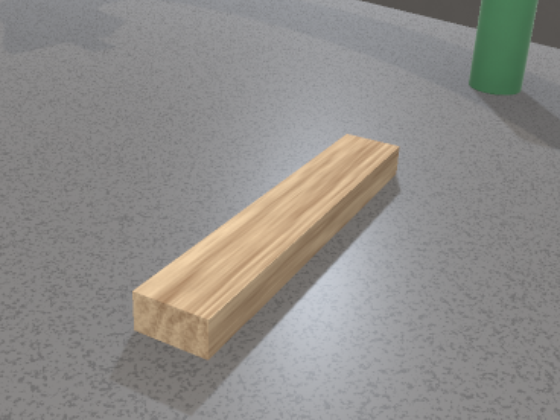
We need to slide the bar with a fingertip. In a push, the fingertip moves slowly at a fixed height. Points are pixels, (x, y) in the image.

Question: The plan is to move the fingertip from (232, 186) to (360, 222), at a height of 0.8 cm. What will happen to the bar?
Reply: It slides, and turns clockwise by about 30° (seen from above).
